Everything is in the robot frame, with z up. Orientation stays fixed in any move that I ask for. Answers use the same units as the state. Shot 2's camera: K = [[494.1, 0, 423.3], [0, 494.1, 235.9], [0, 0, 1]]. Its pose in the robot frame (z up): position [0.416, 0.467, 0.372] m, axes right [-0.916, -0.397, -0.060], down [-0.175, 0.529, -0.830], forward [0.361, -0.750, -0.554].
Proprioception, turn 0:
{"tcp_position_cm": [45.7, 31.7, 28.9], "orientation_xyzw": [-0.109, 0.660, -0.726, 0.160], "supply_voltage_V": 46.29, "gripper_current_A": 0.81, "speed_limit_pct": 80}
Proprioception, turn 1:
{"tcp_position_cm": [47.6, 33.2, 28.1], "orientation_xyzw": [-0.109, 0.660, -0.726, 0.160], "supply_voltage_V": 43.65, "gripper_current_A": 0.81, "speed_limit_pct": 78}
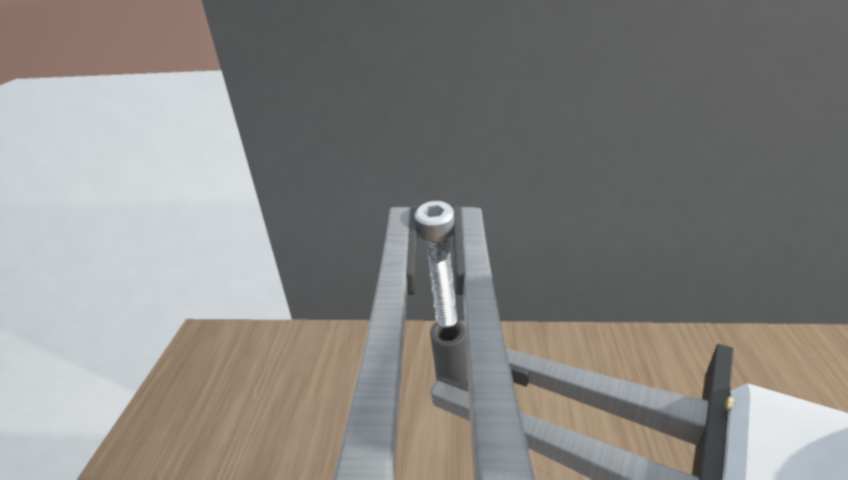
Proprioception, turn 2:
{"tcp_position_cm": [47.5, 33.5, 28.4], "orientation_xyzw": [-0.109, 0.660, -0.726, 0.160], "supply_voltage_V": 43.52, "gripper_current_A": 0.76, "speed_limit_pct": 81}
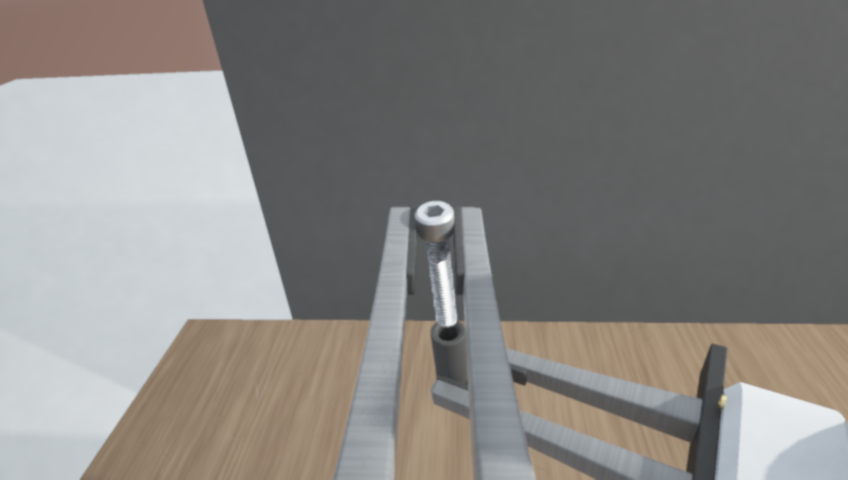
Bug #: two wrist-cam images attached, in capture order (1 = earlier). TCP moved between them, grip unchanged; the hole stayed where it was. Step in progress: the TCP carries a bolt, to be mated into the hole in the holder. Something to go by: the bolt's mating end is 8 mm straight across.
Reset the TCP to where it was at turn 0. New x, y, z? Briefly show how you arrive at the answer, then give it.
Now at [47.5, 33.5, 28.4]
Move by [-1.8, -1.8, 0.5]
x: 47.5 - 1.8 = 45.7
y: 33.5 - 1.8 = 31.7
z: 28.4 + 0.5 = 28.9
=> [45.7, 31.7, 28.9]
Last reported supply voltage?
43.52 V
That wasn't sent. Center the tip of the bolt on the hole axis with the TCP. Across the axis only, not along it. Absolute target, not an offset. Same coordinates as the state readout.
[47.6, 33.3, 28.4]
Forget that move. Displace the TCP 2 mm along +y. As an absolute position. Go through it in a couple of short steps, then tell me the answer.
Now at [47.5, 33.5, 28.4]
Move by [0.0, 0.2, 0.0]
x: 47.5 + 0.0 = 47.5
y: 33.5 + 0.2 = 33.7
z: 28.4 + 0.0 = 28.4
=> [47.5, 33.7, 28.4]
